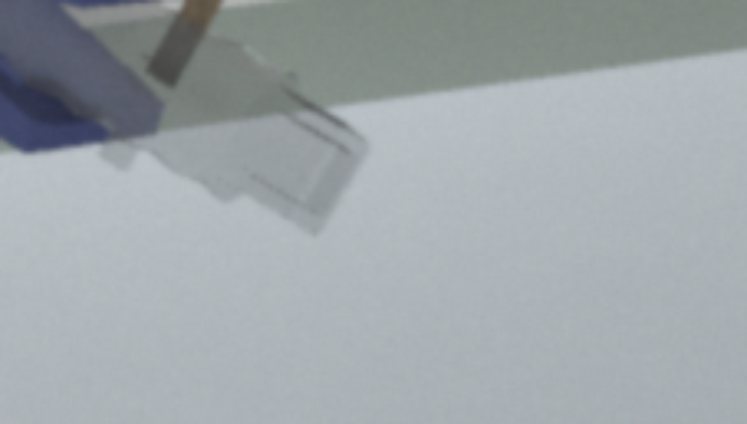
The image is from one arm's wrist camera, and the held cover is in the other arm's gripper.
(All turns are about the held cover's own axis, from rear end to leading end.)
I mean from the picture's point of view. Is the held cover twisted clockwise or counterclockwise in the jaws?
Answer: clockwise
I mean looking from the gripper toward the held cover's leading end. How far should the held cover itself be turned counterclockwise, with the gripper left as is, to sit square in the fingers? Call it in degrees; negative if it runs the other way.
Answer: -31.2
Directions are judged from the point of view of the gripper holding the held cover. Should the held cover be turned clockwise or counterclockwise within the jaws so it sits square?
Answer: clockwise
